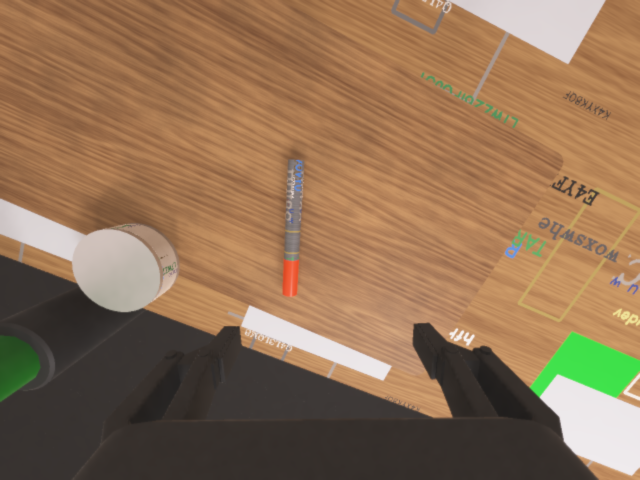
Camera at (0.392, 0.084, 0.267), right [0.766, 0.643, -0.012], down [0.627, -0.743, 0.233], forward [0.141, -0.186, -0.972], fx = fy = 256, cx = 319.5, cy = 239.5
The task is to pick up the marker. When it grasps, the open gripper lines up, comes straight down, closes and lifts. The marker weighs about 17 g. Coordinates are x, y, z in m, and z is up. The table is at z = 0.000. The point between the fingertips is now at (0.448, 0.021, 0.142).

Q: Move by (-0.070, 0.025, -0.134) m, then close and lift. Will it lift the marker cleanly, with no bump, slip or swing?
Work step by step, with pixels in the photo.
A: Open fingertips: (240, 200) and (335, 197)
Their height above the table: 0.008 m
Way in: clear.
The fingers overlap it by 0.008 m from their tips.
Width at the pads: 0.015 m
Once gripped, the pads press on it about 5° from head-on.
Weight: about 17 g
Center of mass: (292, 231), 0.033 m horizontally from the middle of where it's gripped
The pads can hold that.
Answer: Yes
